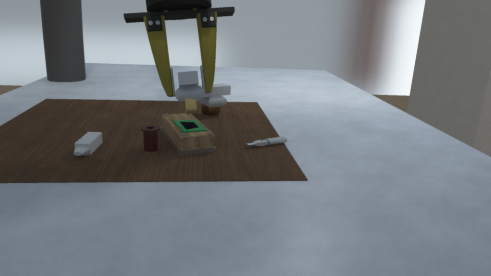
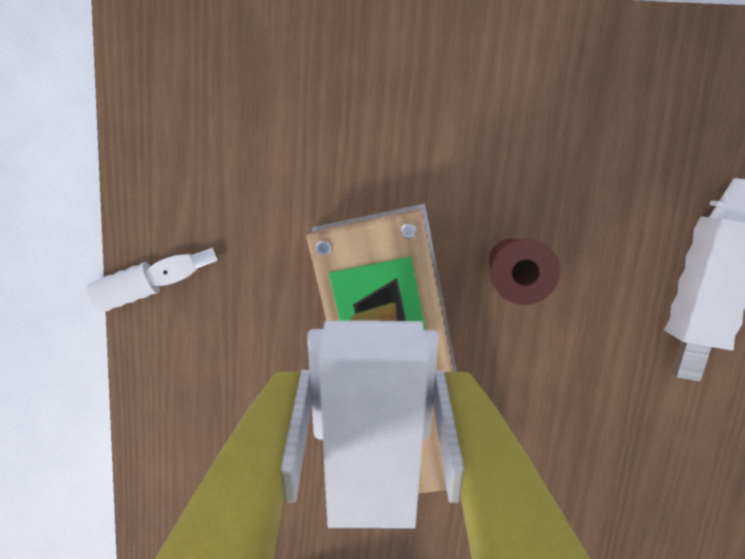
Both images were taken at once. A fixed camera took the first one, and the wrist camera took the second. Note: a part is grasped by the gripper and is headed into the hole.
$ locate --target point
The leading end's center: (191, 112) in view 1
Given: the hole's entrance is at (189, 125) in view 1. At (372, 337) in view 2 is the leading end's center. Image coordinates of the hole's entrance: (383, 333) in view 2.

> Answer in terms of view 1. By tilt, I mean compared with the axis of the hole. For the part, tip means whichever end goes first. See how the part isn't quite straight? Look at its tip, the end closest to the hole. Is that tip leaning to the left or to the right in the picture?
Right
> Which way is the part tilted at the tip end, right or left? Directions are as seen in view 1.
Right
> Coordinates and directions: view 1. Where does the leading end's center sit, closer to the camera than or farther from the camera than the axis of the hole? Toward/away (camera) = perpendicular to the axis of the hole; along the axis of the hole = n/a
closer
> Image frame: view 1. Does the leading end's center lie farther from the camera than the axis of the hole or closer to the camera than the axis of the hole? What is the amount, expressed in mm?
closer, 3.6 mm
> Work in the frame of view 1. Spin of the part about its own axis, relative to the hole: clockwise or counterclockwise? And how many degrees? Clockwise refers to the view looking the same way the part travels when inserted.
clockwise, 14 deg
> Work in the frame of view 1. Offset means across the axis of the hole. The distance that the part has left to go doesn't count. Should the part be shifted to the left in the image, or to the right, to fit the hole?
It should be shifted to the left.
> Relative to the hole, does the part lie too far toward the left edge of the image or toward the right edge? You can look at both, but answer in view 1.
It lies too far toward the right edge.
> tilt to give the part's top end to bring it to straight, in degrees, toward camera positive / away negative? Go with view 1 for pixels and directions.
+16°
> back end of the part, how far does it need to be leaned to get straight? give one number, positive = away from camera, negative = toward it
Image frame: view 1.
-16°
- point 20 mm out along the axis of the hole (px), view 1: (189, 109)
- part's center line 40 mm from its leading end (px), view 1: (187, 79)
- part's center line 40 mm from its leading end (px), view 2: (372, 433)
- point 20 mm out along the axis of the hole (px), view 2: (378, 353)
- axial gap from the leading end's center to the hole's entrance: 16.3 mm
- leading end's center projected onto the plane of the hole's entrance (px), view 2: (377, 322)
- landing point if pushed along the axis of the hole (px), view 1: (191, 125)
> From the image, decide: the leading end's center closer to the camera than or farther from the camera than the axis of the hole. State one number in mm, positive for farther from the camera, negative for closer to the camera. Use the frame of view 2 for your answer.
-3.0
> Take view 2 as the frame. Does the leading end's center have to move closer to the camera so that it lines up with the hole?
no
